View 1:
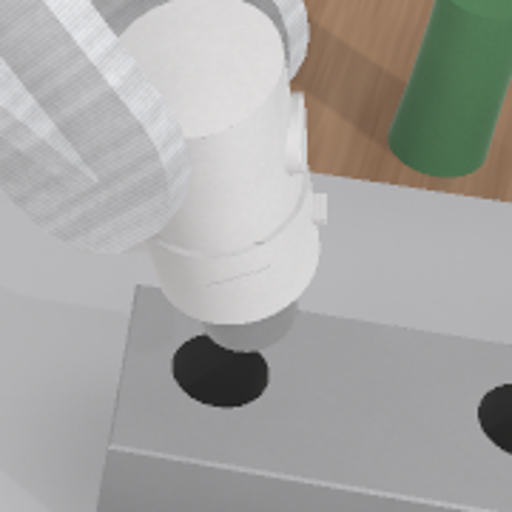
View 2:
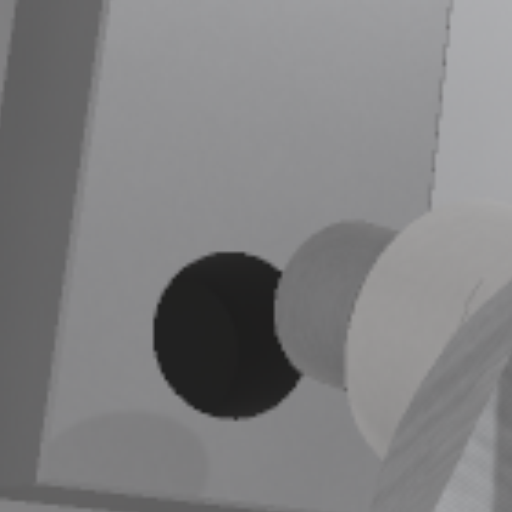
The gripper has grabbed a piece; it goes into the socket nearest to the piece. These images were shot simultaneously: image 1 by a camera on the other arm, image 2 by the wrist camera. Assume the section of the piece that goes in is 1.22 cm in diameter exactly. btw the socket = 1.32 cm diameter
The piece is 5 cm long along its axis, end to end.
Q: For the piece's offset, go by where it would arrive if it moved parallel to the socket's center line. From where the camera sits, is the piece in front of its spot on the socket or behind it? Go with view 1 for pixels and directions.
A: in front

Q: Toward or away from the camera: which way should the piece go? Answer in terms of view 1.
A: Away from the camera

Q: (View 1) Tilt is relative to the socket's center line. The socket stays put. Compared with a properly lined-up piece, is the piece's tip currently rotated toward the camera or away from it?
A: The tip is rotated 15° away from the camera.

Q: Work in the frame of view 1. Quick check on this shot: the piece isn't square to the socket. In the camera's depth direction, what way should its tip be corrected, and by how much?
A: Toward the camera, 15°
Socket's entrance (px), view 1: [220, 370]
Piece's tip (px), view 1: [249, 312]
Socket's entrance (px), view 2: [233, 335]
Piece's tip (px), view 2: [339, 300]
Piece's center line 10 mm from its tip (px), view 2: [425, 328]
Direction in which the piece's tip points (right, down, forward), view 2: [-0.71, -0.17, 0.68]
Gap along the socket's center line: 14.1 mm
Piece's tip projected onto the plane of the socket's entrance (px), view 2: [259, 318]
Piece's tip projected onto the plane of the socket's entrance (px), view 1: [231, 383]

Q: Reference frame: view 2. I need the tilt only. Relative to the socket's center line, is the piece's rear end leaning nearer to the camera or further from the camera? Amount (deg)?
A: Further, 8°

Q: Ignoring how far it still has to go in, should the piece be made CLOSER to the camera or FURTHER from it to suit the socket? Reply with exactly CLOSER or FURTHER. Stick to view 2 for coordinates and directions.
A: CLOSER
